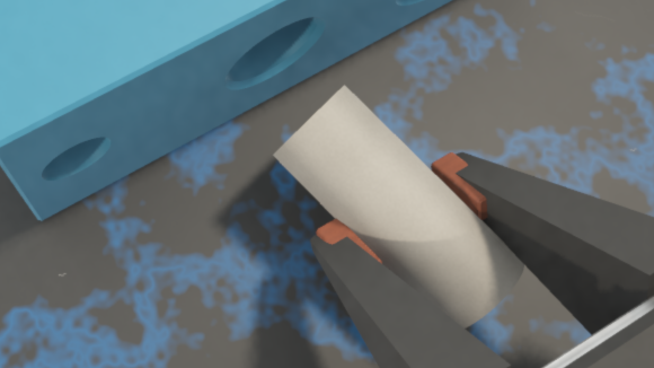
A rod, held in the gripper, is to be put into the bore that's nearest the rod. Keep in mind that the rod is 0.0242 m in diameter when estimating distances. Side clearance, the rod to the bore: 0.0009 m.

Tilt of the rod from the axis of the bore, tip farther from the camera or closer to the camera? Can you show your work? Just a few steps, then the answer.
If it were straight, the rod would be seen about 77° from end-on
It's seen about 90° from end-on
Its tail end leans 90 - 77 = 13° farther from the camera, so its tip points closer to the camera
Answer: Closer

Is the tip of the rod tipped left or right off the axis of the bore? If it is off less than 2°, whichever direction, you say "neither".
Left
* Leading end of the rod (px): (308, 120)
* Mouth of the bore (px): (275, 54)
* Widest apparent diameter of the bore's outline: 106 px
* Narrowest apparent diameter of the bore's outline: 33 px
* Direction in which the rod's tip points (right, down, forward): [-0.69, -0.71, 0.11]
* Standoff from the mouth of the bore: 18.3 mm
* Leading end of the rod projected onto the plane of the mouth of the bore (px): (268, 60)
